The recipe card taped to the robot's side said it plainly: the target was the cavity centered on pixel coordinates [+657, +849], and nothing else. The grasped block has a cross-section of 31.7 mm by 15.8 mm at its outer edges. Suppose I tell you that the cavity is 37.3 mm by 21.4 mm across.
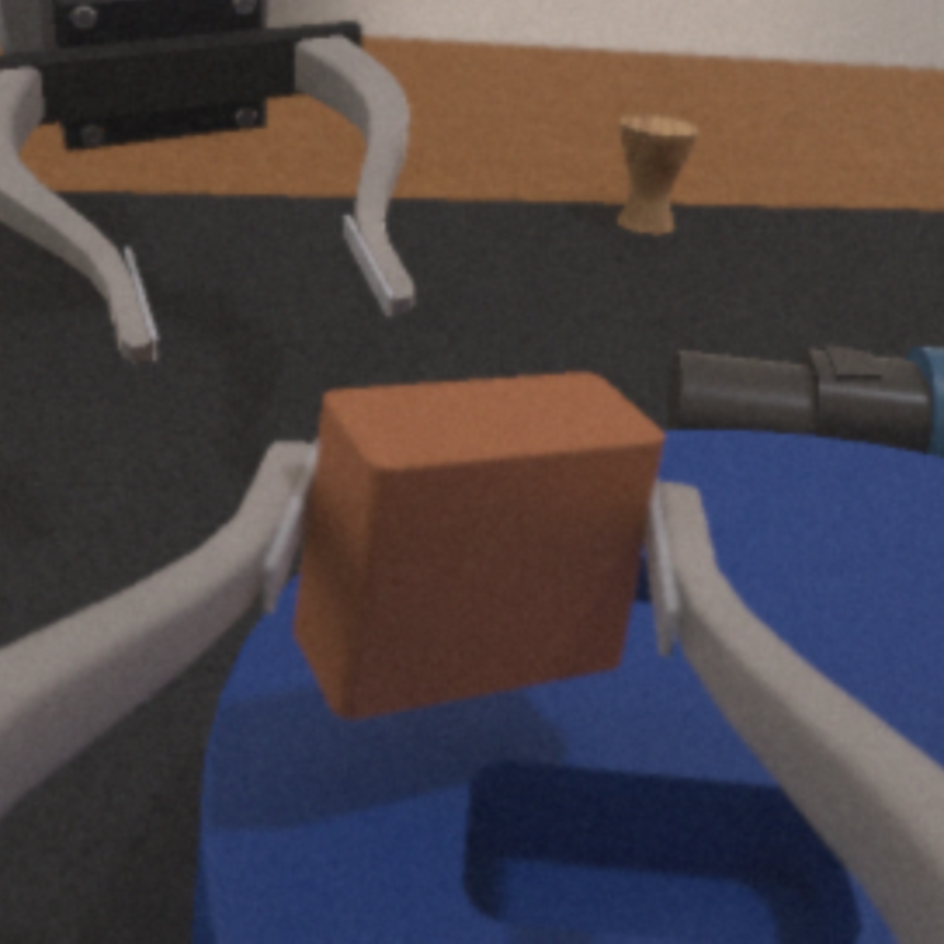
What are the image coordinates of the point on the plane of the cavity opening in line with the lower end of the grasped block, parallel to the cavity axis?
(447, 744)
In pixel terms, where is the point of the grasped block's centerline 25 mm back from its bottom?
(495, 424)
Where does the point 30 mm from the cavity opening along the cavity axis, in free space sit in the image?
(699, 573)
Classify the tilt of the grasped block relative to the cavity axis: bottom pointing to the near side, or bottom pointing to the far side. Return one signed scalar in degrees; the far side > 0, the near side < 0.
0
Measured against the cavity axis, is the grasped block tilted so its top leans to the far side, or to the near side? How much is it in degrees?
0°
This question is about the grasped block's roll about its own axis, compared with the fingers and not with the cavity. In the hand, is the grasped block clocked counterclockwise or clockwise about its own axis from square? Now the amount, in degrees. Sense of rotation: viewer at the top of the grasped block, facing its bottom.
Counterclockwise, 28°
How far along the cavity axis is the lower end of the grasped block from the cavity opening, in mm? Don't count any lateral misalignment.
11.8 mm
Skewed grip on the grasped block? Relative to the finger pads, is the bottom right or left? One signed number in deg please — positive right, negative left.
-3
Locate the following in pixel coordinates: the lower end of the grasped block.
(458, 645)
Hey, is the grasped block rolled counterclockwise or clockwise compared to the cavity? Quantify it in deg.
Counterclockwise, 27°
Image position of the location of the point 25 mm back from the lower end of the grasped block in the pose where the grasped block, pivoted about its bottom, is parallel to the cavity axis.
(484, 423)
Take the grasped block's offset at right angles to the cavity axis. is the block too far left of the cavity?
yes
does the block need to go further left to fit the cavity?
no
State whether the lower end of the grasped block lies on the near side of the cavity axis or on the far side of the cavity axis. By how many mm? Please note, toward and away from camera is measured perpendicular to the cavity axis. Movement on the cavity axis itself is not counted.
Far side, 10.1 mm
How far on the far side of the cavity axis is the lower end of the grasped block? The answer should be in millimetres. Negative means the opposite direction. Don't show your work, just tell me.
10.1
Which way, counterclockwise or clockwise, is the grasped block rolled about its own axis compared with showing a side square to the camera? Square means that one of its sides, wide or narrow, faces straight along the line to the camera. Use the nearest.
Counterclockwise
